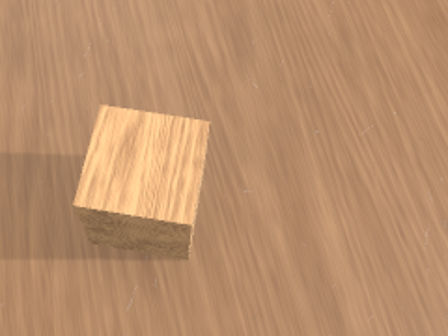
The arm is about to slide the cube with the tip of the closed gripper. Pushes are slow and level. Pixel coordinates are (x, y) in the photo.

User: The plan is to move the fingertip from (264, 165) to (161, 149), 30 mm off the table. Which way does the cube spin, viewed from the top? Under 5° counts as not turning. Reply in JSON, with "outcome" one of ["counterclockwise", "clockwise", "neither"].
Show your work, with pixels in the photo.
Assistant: In the photo, it goes mostly left.
The center of mass is at (146, 186).
The push's line passes above the center of mass.
Pushing left, above the center of mass, turns it counterclockwise.
Answer: {"outcome": "counterclockwise"}
